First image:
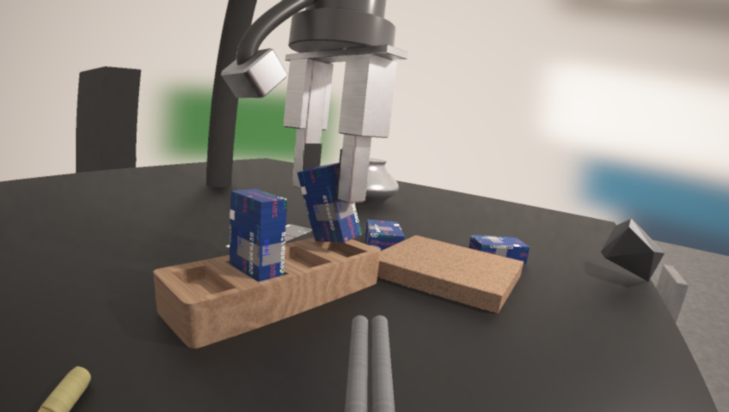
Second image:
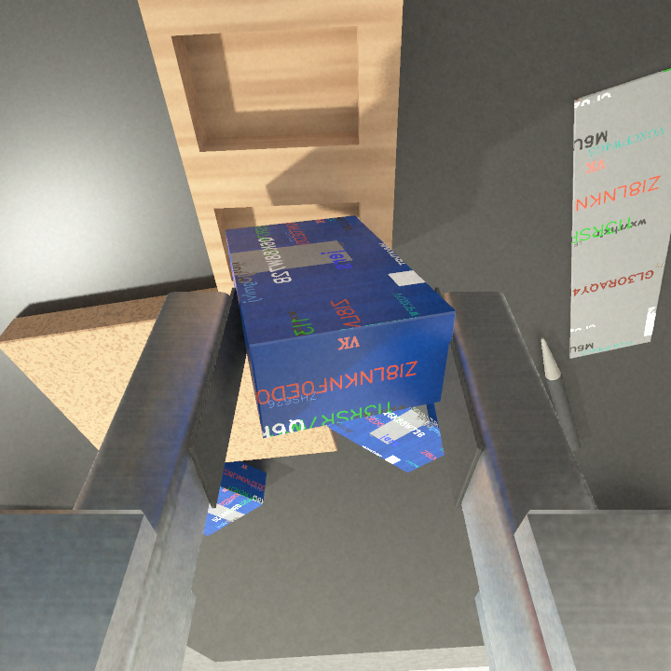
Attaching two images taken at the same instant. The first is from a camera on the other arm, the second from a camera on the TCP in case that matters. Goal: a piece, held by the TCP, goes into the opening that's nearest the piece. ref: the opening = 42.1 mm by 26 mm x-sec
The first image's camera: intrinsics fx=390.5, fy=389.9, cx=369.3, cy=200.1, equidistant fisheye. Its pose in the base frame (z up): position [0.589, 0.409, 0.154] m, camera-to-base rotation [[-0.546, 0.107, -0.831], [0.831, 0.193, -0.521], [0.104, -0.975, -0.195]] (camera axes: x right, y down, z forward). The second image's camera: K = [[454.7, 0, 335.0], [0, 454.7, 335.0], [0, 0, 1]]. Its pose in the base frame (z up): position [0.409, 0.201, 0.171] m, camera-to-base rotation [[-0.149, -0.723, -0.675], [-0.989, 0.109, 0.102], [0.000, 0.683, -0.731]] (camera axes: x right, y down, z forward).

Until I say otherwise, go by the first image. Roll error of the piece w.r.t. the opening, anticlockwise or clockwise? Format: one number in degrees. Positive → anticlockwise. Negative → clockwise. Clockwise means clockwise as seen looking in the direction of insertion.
-3

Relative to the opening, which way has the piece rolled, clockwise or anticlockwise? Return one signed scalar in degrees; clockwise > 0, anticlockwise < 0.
+3

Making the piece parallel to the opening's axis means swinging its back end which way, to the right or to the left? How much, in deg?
19° right

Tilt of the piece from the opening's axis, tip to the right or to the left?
Right

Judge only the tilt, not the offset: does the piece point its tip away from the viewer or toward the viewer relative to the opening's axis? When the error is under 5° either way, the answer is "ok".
ok

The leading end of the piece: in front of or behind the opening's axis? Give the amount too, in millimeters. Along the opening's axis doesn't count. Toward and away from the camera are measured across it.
1 mm behind
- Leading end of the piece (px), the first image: x=338, y=238
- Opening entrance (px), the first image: x=339, y=247
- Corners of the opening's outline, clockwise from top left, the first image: x=310, y=242, x=332, y=238, x=368, y=251, x=347, y=257
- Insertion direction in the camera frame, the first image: [-0.10, 0.98, 0.19]
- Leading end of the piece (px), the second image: x=294, y=256
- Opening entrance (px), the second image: x=291, y=244
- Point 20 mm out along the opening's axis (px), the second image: x=286, y=283
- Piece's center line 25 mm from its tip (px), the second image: x=313, y=292
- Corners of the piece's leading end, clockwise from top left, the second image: x=225, y=229, x=354, y=215, x=354, y=280, x=235, y=297
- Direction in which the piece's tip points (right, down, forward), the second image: [-0.26, -0.50, 0.83]
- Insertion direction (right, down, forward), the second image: [0.00, -0.68, 0.73]
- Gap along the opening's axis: 8 mm
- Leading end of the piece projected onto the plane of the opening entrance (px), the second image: x=296, y=242
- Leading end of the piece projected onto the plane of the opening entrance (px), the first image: x=337, y=246

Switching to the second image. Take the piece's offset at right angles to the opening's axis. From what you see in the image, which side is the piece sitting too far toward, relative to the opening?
The right

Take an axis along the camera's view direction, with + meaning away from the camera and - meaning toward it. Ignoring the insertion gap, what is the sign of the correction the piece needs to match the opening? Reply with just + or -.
+
